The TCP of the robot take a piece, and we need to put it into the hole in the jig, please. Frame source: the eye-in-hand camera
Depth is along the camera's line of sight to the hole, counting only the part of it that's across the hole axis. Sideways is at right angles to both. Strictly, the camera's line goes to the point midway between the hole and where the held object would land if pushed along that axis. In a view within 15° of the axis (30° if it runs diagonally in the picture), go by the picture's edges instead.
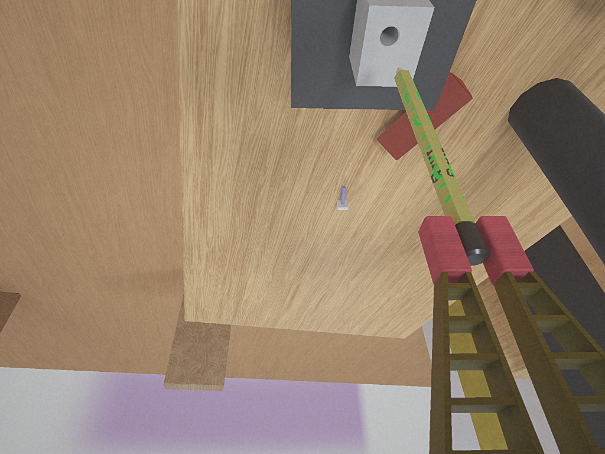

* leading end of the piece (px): (398, 67)
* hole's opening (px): (389, 37)
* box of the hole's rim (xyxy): [380, 27, 398, 46]
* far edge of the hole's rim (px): (392, 45)
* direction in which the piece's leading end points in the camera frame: [-0.01, -0.78, 0.63]
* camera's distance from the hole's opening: 23.6 cm
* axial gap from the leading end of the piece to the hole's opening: 31.2 mm
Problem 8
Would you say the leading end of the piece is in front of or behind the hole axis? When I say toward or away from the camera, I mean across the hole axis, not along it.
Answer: behind
